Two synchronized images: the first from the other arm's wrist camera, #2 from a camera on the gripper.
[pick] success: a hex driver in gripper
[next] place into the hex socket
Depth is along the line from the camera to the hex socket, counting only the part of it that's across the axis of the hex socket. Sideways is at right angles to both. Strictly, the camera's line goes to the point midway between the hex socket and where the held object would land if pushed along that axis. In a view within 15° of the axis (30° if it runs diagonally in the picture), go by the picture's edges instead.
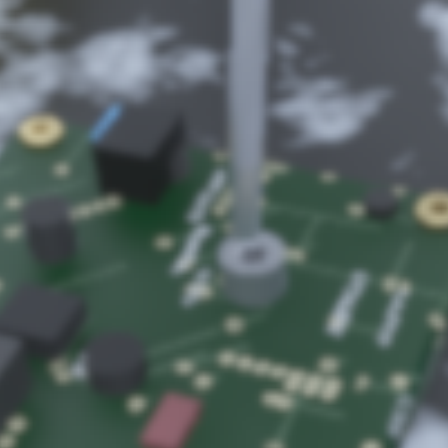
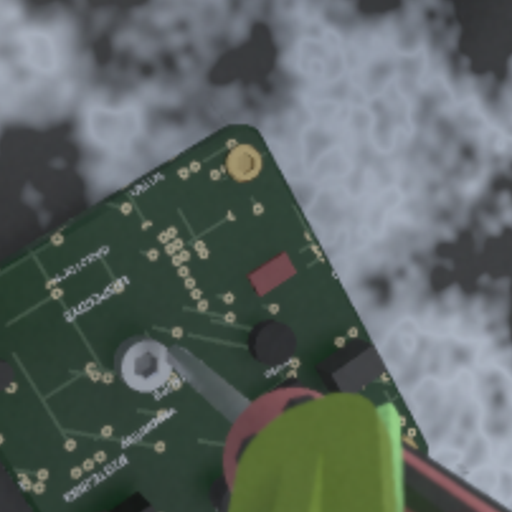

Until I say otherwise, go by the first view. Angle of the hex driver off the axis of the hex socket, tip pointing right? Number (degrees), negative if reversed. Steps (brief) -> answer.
Tip at (245, 236)
20 mm back along its center line: (248, 75)
If it were straight, that would be at (235, 81)
The difference has a component of 13.3 px right
At about 9.79 px/mm, that's 13.3 / 9.79 = 1.4 mm
Its tail end leans asin(1.4 / 20) = 4° that way, so its tip points left
Answer: -4

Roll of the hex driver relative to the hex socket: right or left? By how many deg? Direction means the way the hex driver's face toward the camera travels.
Hard to tell from this view: probably between 6 degrees left and 22 degrees right. A closer look or another angle would help.

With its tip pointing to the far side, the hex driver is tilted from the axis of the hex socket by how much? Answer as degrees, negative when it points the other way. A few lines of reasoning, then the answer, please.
If it were straight, the hex driver would be seen about 51° from end-on
It's seen about 55° from end-on
Its tail end leans 55 - 51 = 4° to the far side, so its tip points to the near side
Answer: -4

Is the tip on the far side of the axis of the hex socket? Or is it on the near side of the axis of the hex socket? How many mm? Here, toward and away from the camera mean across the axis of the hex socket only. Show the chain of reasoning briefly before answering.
The first view: tip at (245, 236), hex socket at (252, 252)
The second view: tip at (175, 354), hex socket at (147, 366)
Let g be the gap along the axis, d the offset away from the first view's camera, and s the offset to the right in the first view
s ≈ -0.7 mm
In the first view it looks 1.9 mm out along the axis: 0.77 g + 0.64 d = 1.9
In the second view it looks -3.6 mm across the axis (down is positive): 1.0 d - 0.02 s = -3.6
Solving: g = 5.5 mm, d = -3.6 mm
Answer: near side, 3.6 mm

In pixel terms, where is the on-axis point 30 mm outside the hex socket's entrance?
(238, 21)

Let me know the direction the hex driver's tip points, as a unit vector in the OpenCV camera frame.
[-0.03, 0.70, 0.71]

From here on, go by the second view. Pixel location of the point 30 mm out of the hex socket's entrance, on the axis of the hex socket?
(209, 406)

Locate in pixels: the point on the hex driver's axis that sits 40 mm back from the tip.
(243, 414)

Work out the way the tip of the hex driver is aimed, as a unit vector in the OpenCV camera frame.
[-0.35, -0.05, 0.94]

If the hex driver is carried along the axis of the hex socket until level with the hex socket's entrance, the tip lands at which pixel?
(164, 348)

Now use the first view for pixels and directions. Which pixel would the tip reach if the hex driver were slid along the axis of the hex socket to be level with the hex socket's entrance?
(247, 272)

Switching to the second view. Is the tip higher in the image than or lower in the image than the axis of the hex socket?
higher

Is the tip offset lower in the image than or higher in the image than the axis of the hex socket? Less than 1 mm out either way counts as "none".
higher
